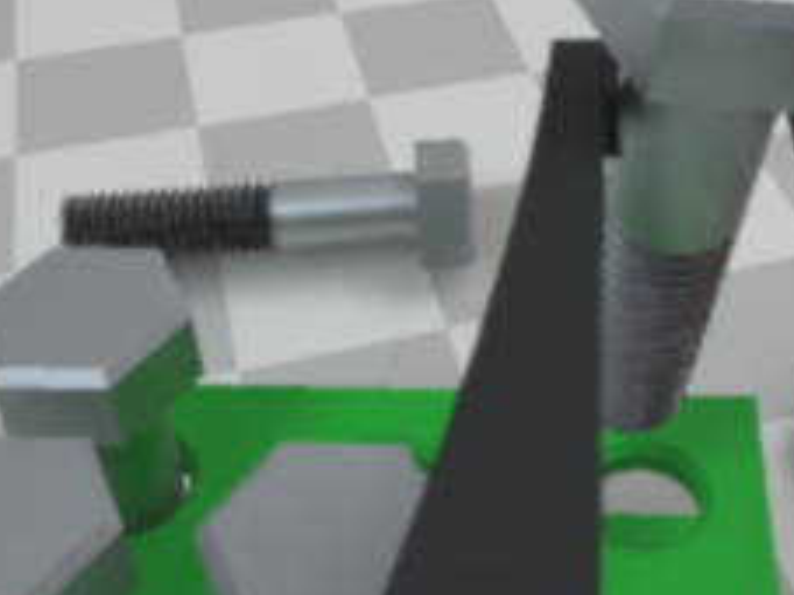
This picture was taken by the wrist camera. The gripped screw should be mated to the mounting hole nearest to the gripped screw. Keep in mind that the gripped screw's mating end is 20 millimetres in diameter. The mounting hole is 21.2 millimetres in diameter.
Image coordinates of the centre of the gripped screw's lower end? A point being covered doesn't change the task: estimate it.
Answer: [626, 383]
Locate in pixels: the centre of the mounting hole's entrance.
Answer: [642, 494]
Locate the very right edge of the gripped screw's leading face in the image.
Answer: [680, 389]
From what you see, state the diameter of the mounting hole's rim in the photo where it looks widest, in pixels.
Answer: 120
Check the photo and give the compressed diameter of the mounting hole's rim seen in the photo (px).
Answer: 96
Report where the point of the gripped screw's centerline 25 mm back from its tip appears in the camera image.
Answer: [646, 308]
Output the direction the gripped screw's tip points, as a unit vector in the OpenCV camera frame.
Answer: [-0.08, 0.59, 0.81]
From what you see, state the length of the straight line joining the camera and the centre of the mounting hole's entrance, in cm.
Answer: 25.2 cm
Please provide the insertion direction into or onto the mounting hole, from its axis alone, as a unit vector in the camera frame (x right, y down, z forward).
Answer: [-0.01, 0.79, 0.62]
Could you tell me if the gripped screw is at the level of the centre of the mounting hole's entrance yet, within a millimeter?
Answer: no
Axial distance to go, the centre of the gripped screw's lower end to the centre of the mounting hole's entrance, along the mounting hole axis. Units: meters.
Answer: 0.0250 m
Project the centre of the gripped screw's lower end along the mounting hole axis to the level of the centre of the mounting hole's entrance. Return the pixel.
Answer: [621, 480]
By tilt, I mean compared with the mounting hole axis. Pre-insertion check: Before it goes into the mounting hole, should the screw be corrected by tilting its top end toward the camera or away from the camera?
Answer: Its top end should be tilted 15° away from the camera.
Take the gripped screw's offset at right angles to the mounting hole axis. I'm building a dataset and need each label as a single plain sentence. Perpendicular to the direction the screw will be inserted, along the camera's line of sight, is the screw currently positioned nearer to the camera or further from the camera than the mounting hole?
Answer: It is positioned further from the camera.
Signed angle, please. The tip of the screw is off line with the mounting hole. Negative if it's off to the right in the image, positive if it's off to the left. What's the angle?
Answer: 5°
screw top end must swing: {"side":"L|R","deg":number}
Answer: {"side":"L","deg":5}
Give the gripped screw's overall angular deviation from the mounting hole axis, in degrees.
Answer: 16
